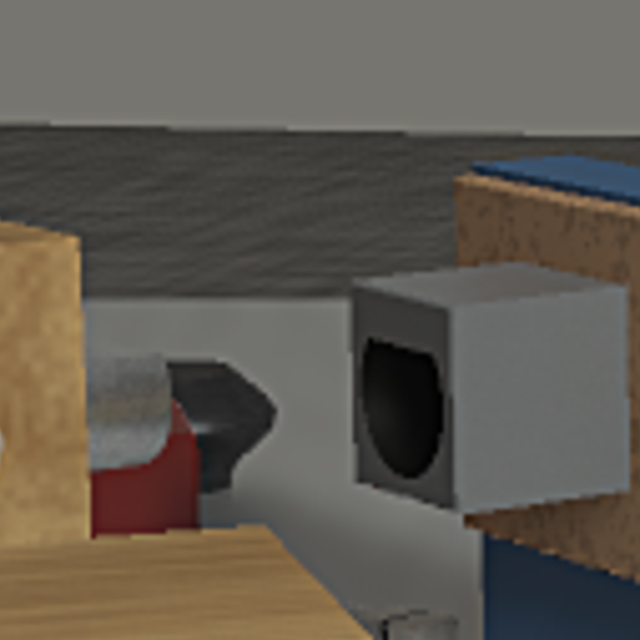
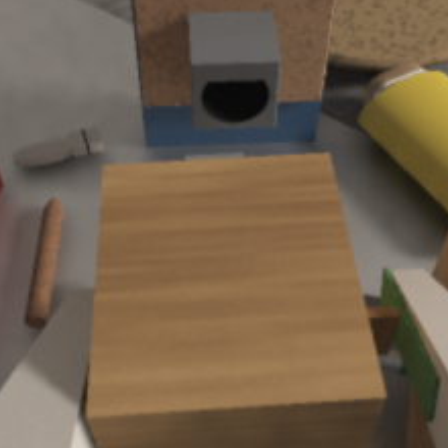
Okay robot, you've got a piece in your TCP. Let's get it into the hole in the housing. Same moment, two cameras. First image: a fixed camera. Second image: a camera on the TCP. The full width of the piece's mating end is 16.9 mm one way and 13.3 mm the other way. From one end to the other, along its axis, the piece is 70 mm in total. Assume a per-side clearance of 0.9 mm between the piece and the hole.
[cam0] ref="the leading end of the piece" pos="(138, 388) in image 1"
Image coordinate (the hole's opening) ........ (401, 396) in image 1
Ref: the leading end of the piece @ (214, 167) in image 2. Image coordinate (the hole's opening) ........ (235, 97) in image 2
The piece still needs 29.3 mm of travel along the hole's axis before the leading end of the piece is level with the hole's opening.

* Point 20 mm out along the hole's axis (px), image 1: (245, 416)
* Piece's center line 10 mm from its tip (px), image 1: (57, 398)
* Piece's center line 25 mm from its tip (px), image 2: (220, 250)
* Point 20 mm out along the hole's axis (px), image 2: (241, 149)
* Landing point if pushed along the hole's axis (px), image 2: (208, 89)
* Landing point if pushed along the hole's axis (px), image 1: (368, 359)
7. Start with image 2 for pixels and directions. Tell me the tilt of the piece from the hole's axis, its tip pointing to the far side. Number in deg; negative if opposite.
0
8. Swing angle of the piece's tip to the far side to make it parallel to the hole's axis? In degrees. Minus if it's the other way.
0
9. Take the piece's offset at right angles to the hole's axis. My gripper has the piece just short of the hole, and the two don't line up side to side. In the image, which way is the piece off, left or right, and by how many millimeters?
Left, 7.1 mm
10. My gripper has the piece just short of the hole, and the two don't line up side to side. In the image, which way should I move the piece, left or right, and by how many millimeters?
Right, 7.1 mm
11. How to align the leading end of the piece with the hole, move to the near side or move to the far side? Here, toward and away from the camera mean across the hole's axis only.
Far side
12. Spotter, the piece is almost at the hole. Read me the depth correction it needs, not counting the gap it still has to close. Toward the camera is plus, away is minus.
-3.8 mm
